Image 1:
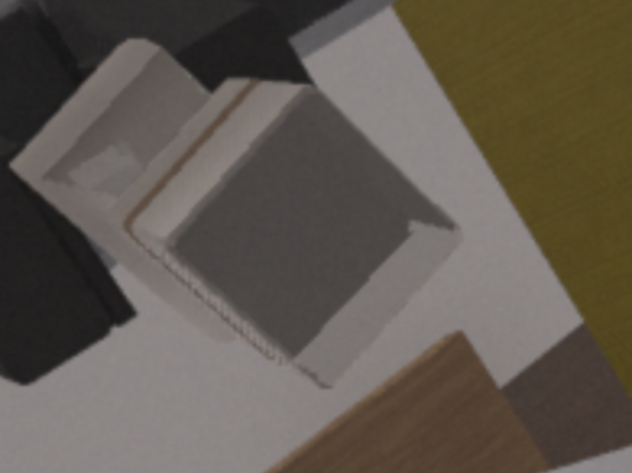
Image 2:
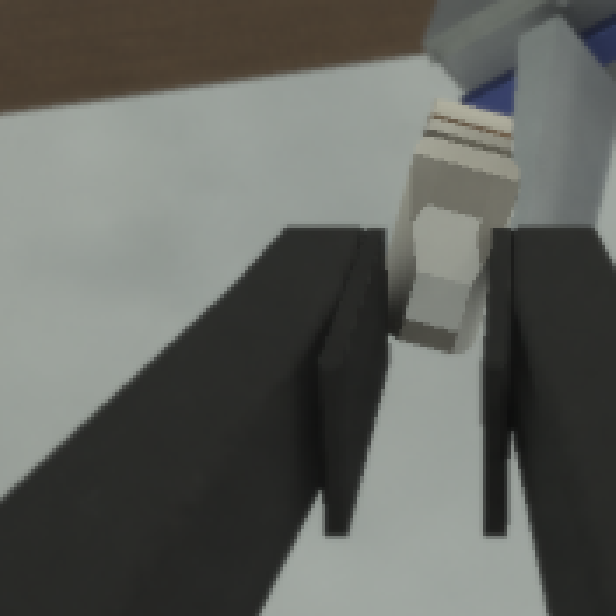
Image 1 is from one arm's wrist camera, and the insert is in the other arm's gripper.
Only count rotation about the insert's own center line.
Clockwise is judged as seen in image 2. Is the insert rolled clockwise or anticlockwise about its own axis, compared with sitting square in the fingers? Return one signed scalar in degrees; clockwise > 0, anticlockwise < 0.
15

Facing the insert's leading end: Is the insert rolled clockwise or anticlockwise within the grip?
Anticlockwise

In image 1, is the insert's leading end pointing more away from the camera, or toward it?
Toward

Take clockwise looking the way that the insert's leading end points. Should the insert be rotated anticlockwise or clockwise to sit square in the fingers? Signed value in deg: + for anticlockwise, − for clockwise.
15

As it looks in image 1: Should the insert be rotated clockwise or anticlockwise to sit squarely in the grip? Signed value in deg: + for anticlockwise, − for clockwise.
-15
